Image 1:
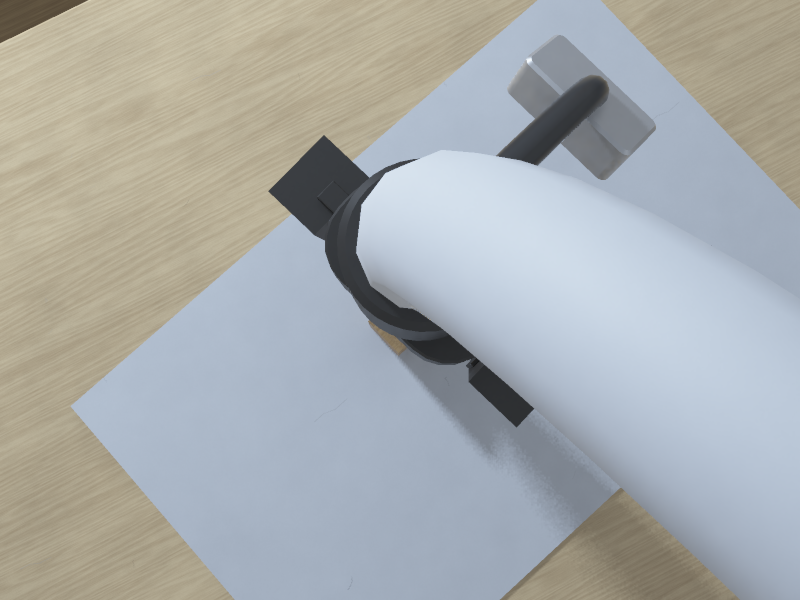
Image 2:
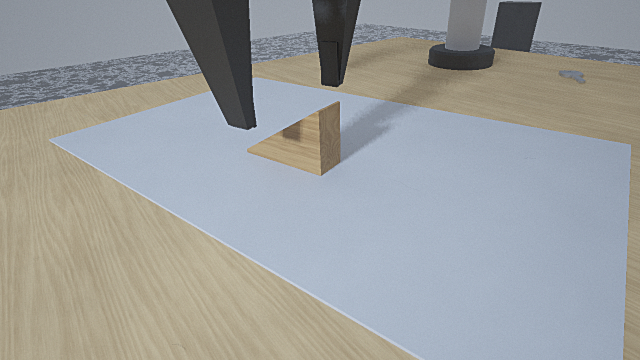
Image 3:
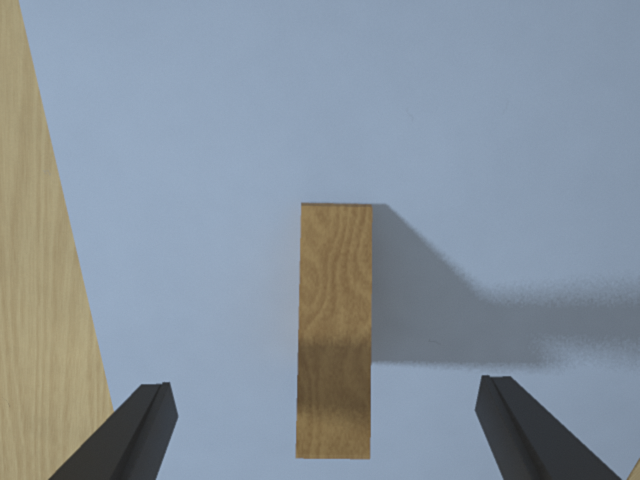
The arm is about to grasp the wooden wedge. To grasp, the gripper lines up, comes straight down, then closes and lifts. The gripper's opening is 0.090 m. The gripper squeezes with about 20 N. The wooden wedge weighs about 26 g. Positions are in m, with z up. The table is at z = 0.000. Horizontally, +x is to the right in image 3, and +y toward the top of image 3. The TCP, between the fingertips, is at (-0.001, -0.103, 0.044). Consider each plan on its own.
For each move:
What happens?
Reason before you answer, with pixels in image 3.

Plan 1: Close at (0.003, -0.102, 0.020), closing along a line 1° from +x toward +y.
Open fingertips: (206, 342) and (465, 336)
Their height above the table: 0.020 m
Way in: clear.
The fingers overlap it by 0.014 m from their tips.
Width at the pads: 0.024 m
Once gripped, the pads press on it head-on.
Weight: about 26 g
Center of mass: (332, 337), 0.003 m horizontally from the middle of where it's gripped
The pads can hold that.
Answer: It's held firmly, and lifts cleanly.

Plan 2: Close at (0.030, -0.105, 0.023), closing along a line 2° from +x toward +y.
Open fingertips: (284, 354) and (543, 347)
Their height above the table: 0.023 m
Way in: clear.
The fingers overlap it by 0.014 m from their tips.
Width at the pads: 0.023 m
Once gripped, the pads press on it head-on.
Weight: about 26 g
Center of mass: (332, 337), 0.001 m horizontally from the middle of where it's gripped
The pads can hold that.
Answer: It's held firmly, and lifts cleanly.

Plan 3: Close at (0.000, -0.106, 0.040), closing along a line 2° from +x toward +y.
Open fingertips: (184, 397) and (474, 390)
Their height above the table: 0.040 m
Way in: clear.
Between the pads: nothing. They close 0.003 m short of it.
Answer: The fingers miss it, and close on air.

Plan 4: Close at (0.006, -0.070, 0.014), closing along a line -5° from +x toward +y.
Open fingertips: (208, 241) and (481, 260)
Their height above the table: 0.014 m
Way in: clear.
The fingers overlap it by 0.001 m from their tips.
They meet a corner or a slope.
That's too steep for friction to hold.
Answer: It slips out as the fingers close.

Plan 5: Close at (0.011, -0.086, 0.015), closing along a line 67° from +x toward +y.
Open fingertips: (309, 381) and (426, 176)
Their height above the table: 0.015 m
Way in: a finger hits the wooden wedge at (309, 453).
Answer: A finger hits the wooden wedge on the way in.

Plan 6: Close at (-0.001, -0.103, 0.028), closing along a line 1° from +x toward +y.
Open fingertips: (189, 360) and (460, 354)
Their height above the table: 0.028 m
Way in: clear.
The fingers overlap it by 0.006 m from their tips.
Width at the pads: 0.024 m
Once gripped, the pads press on it head-on.
Weight: about 26 g
Center of mass: (332, 337), 0.001 m horizontally from the middle of where it's gripped
The pads can hold that.
Answer: It's held firmly, and lifts cleanly.
